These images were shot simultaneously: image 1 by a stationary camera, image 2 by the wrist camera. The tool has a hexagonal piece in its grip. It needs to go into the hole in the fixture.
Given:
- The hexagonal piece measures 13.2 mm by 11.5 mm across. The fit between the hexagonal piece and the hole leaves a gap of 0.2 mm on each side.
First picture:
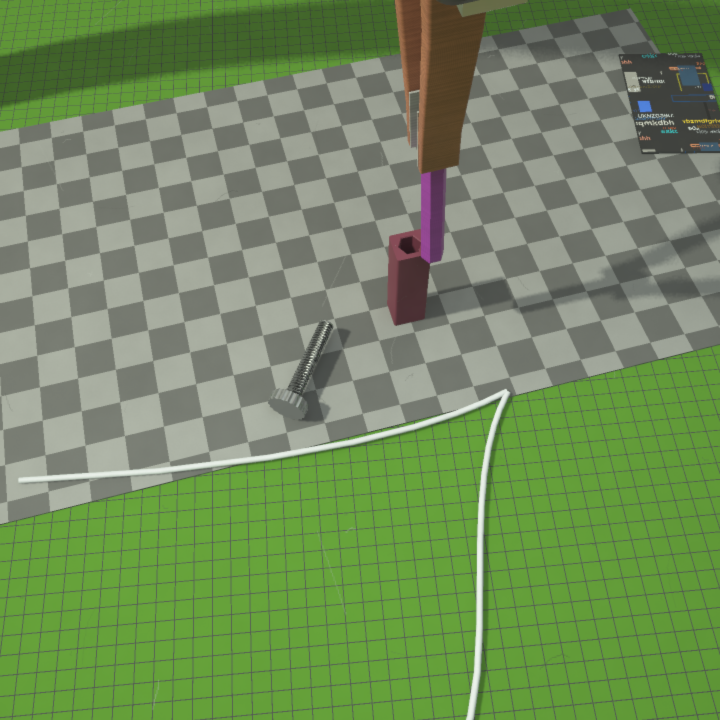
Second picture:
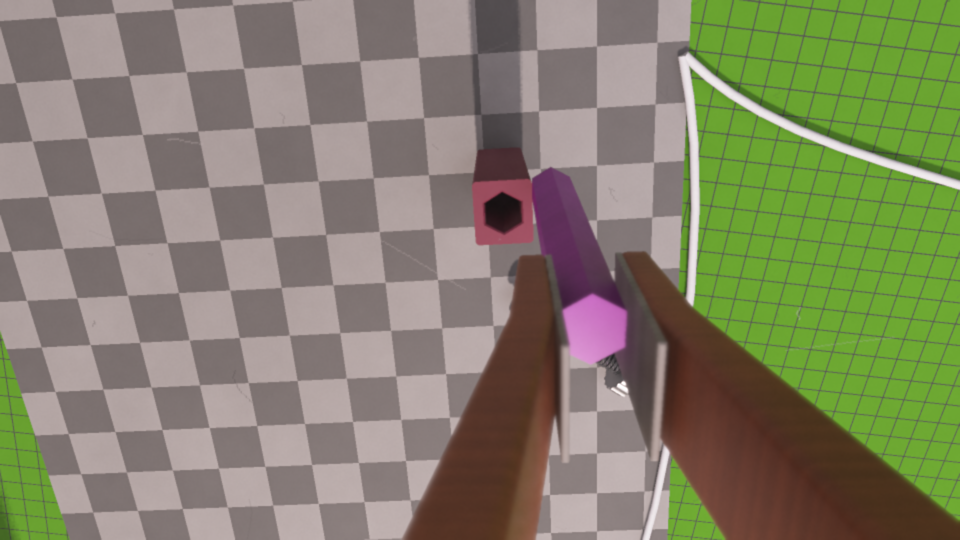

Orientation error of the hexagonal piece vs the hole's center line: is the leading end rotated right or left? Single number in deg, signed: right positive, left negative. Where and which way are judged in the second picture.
+0.8
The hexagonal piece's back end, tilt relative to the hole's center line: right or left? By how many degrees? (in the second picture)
Left, 0.8°
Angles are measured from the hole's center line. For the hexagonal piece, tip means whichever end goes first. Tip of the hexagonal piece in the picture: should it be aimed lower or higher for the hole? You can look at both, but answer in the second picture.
lower
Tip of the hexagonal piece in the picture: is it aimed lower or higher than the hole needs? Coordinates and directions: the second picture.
higher
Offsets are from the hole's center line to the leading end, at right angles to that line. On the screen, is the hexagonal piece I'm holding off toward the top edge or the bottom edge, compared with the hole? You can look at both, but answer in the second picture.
top
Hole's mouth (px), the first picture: (410, 244)
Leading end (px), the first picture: (432, 254)
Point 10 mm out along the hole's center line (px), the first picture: (410, 233)
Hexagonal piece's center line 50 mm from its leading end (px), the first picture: (433, 195)
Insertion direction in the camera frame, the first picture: [0.01, 0.49, 0.87]
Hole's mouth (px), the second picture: (503, 212)
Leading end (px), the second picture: (550, 188)
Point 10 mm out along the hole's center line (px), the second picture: (503, 220)
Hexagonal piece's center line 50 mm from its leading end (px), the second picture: (566, 242)
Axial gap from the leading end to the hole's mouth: 0.65 cm
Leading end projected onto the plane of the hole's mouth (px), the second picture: (549, 183)
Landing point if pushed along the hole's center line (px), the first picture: (431, 261)
